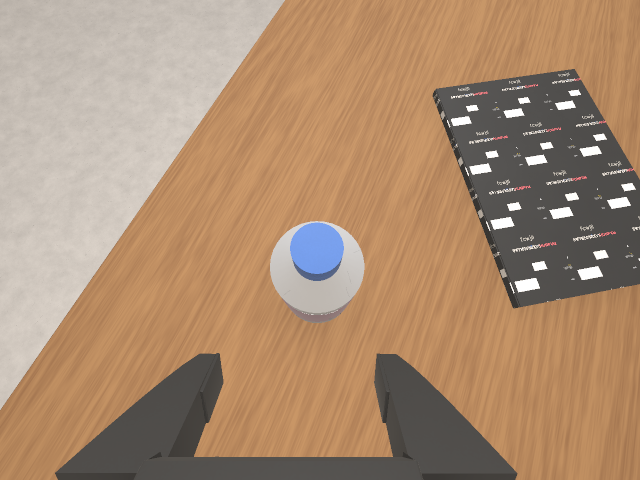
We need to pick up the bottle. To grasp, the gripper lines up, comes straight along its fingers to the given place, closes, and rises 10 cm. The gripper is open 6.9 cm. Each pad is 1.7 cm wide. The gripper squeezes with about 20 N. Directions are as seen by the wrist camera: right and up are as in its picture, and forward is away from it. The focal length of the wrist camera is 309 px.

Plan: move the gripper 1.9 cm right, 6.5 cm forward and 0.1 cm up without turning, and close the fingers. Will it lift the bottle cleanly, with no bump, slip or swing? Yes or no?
No

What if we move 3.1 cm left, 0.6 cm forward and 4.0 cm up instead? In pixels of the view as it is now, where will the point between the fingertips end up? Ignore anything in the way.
(233, 277)

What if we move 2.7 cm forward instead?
(302, 347)

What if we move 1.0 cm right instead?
(320, 367)

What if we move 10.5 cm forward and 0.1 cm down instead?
(307, 313)

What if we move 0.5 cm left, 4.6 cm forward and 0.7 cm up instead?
(296, 324)

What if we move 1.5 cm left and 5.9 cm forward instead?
(281, 329)

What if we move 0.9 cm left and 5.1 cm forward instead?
(290, 333)

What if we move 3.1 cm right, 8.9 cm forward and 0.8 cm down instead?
(349, 329)
